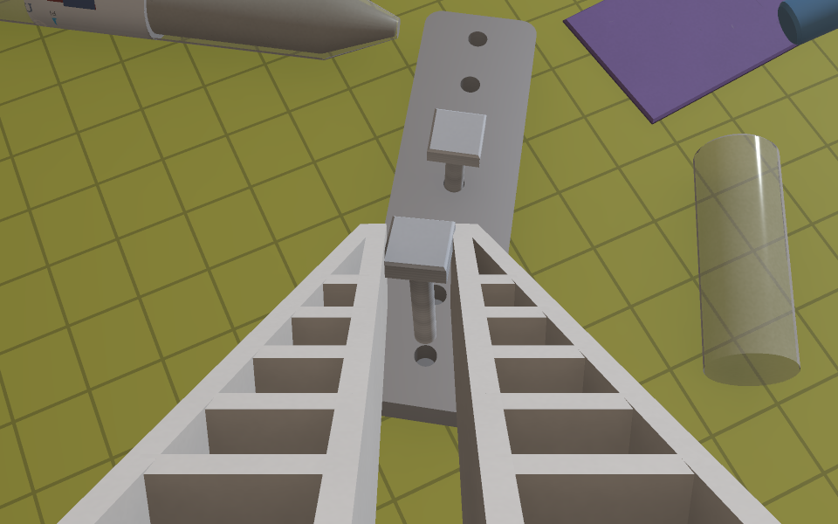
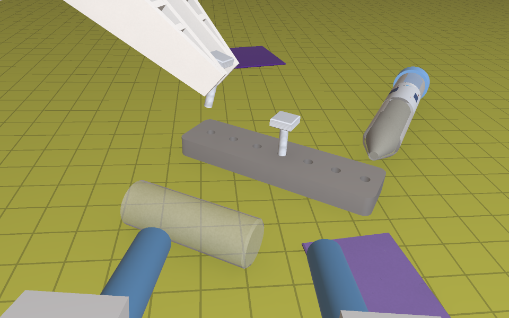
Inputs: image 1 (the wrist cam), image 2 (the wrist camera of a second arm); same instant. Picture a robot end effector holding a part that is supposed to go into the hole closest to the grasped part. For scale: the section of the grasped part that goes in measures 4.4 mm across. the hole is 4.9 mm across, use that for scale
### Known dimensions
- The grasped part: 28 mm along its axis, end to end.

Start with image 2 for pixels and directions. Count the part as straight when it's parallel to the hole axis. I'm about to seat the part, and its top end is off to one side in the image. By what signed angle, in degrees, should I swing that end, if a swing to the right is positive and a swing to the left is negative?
-12.2°
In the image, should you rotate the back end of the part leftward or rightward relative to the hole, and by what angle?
Leftward, 12.2°
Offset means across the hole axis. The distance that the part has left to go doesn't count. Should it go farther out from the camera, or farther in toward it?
Farther in toward the camera, 1 mm.
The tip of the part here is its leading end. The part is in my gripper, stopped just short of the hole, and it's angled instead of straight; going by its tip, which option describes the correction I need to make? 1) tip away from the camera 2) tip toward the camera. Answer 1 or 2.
2
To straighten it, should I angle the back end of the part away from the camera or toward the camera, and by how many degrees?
Away from the camera, 2.6 degrees
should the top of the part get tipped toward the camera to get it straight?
no
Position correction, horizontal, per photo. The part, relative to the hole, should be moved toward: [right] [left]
Right
